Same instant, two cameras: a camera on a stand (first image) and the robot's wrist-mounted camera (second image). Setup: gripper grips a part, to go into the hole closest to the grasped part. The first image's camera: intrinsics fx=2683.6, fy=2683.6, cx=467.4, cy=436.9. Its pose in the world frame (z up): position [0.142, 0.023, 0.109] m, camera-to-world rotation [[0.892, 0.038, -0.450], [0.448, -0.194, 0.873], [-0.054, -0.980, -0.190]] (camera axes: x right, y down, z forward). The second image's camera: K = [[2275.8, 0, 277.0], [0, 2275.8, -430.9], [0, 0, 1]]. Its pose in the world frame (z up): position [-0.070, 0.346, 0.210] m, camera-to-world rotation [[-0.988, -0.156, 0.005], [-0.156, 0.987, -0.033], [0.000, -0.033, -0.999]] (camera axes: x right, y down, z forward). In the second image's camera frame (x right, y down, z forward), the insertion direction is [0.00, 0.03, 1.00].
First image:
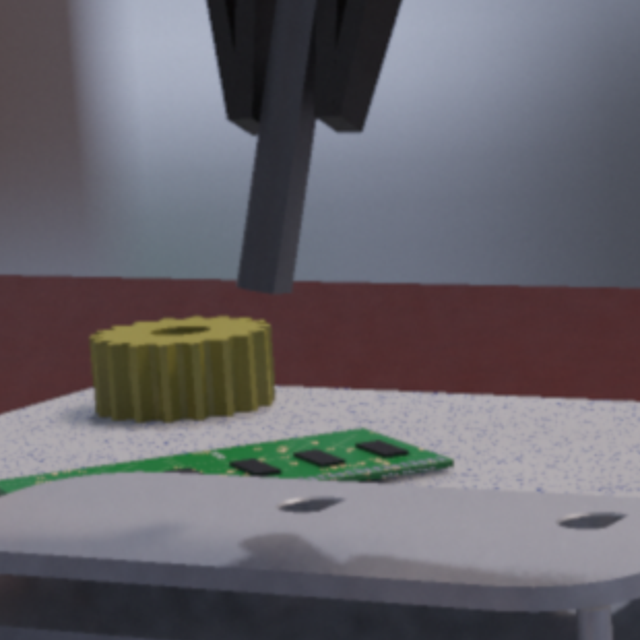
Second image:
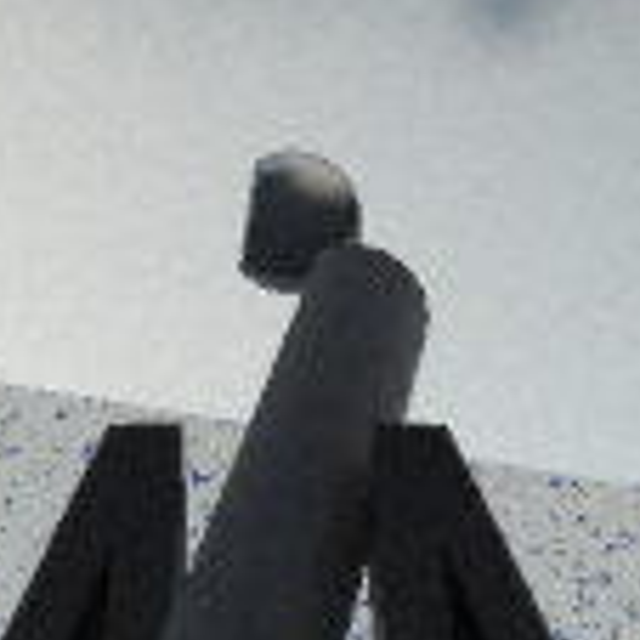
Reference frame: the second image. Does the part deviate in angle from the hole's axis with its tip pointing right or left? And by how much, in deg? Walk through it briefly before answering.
Tip at [358, 313]
30 mm back along its center line: [283, 533]
If it were straight, that would be at [377, 471]
The difference has a component of 93.7 px left
At about 17.89 px/mm, that's 93.7 / 17.89 = 5.2 mm
Its rear end leans asin(5.2 / 30) = 10° that way, so its tip points right
Final answer: Right, 10°
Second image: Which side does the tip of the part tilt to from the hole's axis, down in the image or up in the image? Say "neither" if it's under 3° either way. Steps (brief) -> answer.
Tip at [358, 313]
30 mm back along its center line: [283, 533]
If it were straight, that would be at [377, 471]
The difference has a component of 67.2 px down in the image
At about 18.13 px/mm, that's 67.2 / 18.13 = 3.7 mm
Its rear end leans asin(3.7 / 30) = 7° that way, so its tip points up in the image
Final answer: Up
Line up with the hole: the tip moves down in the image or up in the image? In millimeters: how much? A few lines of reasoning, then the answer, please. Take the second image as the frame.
Tip at [358, 313], hole at [292, 222]
Gap along the axis ≈ 35.9 mm
Pushed straight in, it lands at [343, 189]
Its miss has a component of 33.4 px up in the image
Scale that way ≈ 11.92 px/mm
Offset = 33.4 / 11.92 = 2.8 mm
Final answer: Down, 2.8 mm
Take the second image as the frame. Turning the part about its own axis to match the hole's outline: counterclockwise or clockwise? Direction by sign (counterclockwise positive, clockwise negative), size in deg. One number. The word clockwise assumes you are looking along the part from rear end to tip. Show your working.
Across its tip, its midline runs from [303, 309] to [414, 316]
Matched to the hole, that would run from [303, 301] to [413, 325]
So it's rolled about 9° counterclockwise
Final answer: -9
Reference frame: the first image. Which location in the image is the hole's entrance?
[312, 504]
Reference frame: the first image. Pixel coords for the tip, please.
[266, 290]
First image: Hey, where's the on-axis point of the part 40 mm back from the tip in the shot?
[302, 42]
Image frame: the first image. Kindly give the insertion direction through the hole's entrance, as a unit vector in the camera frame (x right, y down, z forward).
[0.05, 0.98, 0.19]
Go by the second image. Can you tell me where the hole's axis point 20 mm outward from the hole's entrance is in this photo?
[293, 289]
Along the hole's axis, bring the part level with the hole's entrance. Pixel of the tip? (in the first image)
[281, 507]
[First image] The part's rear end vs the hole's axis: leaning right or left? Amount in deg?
Right, 12°
